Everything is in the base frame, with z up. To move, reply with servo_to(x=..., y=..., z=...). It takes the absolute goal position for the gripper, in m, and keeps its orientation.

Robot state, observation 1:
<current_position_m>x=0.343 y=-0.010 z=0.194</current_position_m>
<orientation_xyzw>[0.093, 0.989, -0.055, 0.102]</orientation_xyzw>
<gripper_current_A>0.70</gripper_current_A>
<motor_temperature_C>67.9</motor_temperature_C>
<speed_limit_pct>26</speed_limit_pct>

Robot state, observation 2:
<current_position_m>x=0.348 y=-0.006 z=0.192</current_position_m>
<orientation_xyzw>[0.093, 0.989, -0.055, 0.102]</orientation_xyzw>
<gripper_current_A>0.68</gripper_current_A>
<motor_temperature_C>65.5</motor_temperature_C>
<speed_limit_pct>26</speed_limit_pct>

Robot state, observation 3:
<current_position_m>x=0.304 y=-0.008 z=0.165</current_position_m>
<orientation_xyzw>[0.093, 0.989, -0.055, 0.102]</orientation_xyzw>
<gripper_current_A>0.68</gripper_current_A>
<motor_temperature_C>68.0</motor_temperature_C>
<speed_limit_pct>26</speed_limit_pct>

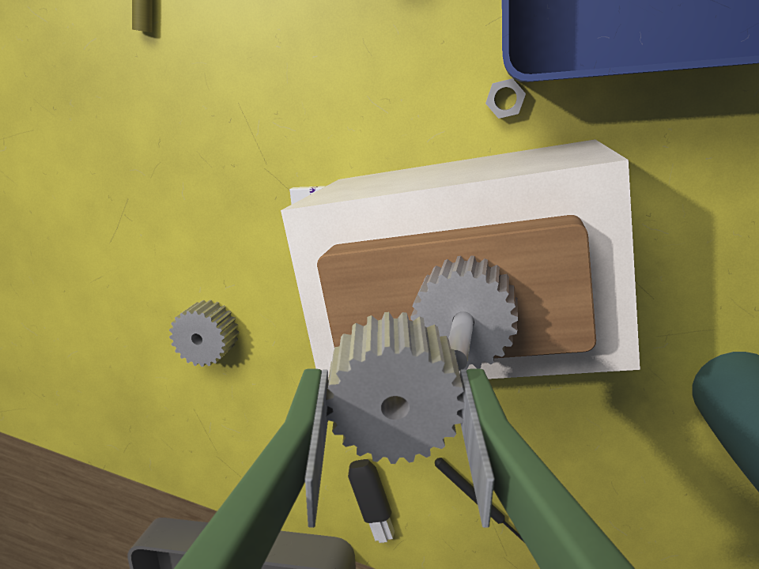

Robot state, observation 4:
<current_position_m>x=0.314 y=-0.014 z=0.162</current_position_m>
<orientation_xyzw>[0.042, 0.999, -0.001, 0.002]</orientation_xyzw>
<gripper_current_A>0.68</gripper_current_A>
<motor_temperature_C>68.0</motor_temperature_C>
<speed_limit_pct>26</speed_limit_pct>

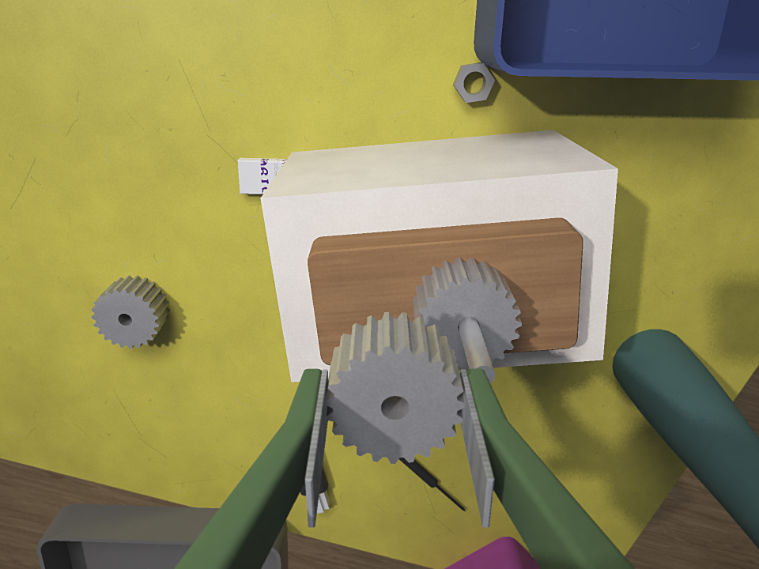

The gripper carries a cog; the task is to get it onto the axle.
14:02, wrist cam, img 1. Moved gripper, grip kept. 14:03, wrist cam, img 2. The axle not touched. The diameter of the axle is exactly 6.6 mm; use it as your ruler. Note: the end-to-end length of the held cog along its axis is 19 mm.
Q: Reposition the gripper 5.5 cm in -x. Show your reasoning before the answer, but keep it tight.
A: Now at x=0.314 y=-0.014 z=0.162
Move by x=-0.055 y=0.000 z=0.000
x: 0.314 - 0.055 = 0.259
y: -0.014 + 0.000 = -0.014
z: 0.162 + 0.000 = 0.162
Answer: servo_to(x=0.259, y=-0.014, z=0.162)

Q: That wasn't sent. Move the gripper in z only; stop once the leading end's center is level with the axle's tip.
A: servo_to(x=0.314, y=-0.014, z=0.159)

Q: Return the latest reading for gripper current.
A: 0.68 A
